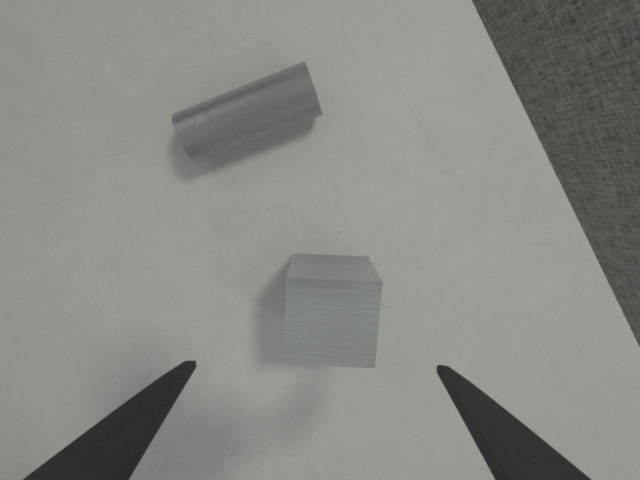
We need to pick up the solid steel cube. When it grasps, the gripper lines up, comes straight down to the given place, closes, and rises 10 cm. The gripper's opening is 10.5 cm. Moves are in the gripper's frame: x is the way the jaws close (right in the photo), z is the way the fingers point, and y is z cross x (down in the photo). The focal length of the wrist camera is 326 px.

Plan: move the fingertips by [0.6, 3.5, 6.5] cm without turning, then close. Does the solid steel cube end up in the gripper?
No

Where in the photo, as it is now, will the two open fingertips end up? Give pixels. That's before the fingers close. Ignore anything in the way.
[245, 353] and [406, 356]

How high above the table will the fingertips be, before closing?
3.5 cm
